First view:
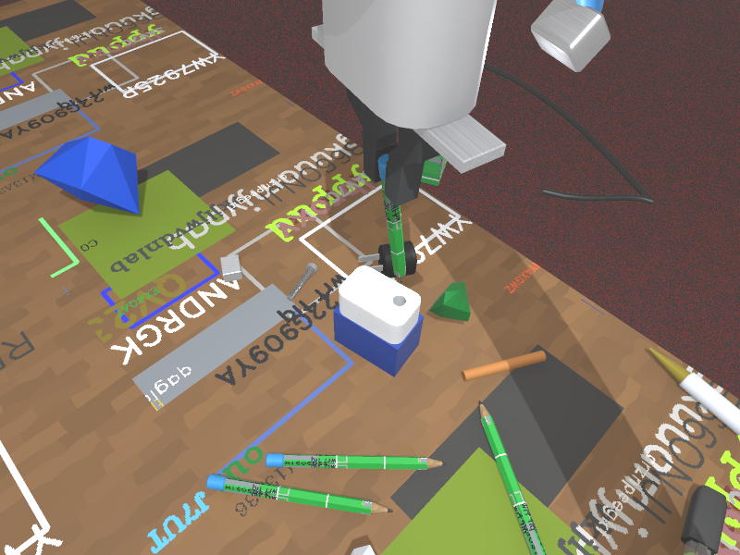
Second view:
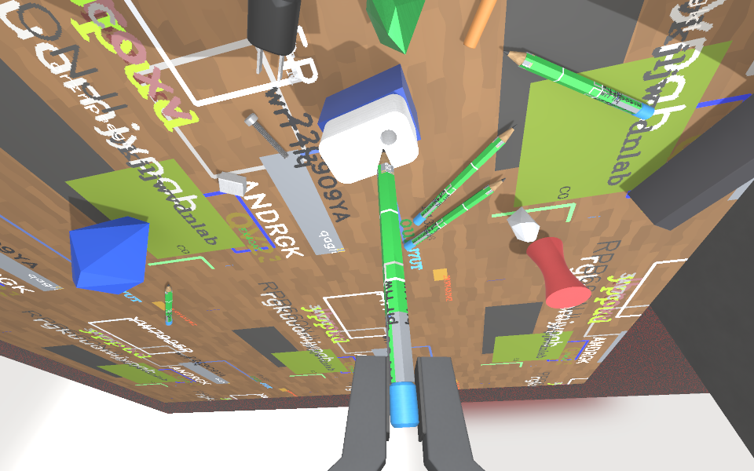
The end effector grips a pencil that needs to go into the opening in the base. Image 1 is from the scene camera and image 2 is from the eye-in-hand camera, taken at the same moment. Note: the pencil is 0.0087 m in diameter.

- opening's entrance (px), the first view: (399, 300)
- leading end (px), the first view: (401, 282)
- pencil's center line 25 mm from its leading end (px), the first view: (399, 262)
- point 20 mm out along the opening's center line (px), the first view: (401, 282)
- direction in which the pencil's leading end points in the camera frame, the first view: [0.11, 0.49, 0.86]
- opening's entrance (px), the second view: (388, 137)
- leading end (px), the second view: (383, 149)
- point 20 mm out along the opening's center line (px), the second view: (388, 157)
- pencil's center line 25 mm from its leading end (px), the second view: (386, 186)
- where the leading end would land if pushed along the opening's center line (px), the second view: (383, 133)
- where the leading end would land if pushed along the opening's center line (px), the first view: (399, 296)
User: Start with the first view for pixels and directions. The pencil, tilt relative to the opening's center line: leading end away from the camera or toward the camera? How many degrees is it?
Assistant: 10 degrees away
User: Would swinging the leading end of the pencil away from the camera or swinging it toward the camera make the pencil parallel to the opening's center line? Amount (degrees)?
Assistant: 10 degrees toward
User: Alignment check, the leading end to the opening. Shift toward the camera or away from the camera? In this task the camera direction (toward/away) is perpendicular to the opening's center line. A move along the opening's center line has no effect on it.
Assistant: toward
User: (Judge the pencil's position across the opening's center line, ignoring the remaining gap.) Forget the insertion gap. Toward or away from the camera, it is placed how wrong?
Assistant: Too far away from the camera
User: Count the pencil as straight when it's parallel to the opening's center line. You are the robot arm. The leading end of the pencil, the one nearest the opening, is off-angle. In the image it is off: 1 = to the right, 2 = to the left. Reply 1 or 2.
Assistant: 1
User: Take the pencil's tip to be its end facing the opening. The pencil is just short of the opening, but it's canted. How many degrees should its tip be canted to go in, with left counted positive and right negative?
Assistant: +6°
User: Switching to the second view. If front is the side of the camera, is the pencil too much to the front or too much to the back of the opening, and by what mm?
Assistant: Too much to the front, 2.2 mm.
